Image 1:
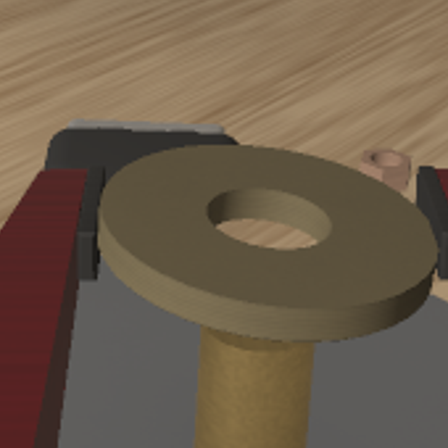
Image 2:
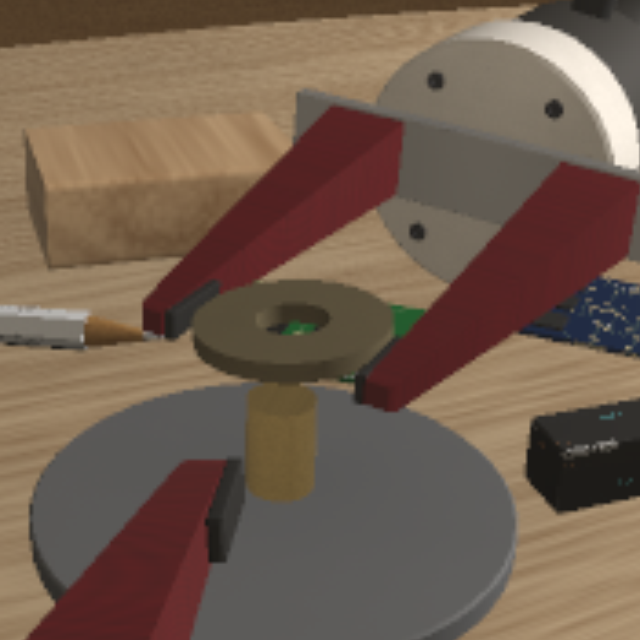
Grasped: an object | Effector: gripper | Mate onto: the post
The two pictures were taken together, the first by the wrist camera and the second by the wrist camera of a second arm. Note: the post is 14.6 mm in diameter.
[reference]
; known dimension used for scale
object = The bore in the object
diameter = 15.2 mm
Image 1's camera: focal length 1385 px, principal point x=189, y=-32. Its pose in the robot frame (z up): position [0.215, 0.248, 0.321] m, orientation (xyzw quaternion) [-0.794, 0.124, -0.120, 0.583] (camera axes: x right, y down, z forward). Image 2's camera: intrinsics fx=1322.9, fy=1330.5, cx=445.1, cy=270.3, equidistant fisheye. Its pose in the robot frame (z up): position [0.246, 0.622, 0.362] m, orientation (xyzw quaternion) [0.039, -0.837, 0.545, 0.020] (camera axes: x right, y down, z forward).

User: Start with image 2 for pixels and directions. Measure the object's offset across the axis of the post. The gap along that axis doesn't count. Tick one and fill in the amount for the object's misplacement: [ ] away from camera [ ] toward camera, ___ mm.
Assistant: Away from camera, 3 mm

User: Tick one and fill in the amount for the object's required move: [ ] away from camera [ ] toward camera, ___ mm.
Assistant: Toward camera, 3 mm

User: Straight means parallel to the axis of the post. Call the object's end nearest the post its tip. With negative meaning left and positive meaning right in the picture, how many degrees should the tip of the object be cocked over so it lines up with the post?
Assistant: -3.3°

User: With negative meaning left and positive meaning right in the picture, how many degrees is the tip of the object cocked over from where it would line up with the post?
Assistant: 3.3°

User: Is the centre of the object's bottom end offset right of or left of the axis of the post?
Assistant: right

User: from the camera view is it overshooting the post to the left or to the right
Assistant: to the right

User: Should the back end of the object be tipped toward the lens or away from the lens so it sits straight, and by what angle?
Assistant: Toward the lens, 2.0°
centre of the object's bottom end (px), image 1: x=264, y=249
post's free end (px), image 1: x=258, y=319
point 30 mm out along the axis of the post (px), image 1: x=274, y=100
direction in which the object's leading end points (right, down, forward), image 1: [-0.11, 0.95, 0.29]
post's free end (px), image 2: x=281, y=398
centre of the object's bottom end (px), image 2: x=293, y=338
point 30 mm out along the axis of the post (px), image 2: x=285, y=263
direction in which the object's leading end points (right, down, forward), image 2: [-0.02, 0.93, 0.38]
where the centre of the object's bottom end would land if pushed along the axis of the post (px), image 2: x=292, y=390
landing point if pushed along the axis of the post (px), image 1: x=258, y=336
